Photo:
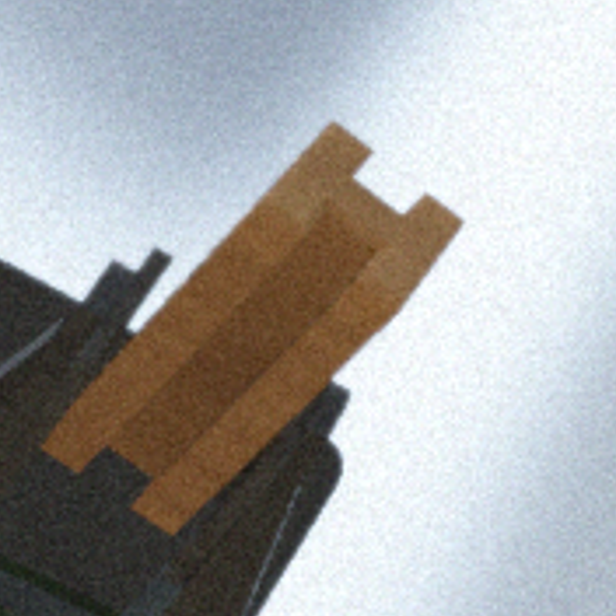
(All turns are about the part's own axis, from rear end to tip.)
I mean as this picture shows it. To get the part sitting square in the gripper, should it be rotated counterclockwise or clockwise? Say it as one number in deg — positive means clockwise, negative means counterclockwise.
-5.3
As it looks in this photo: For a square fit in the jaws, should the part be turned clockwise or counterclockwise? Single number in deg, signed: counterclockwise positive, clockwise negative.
5.3
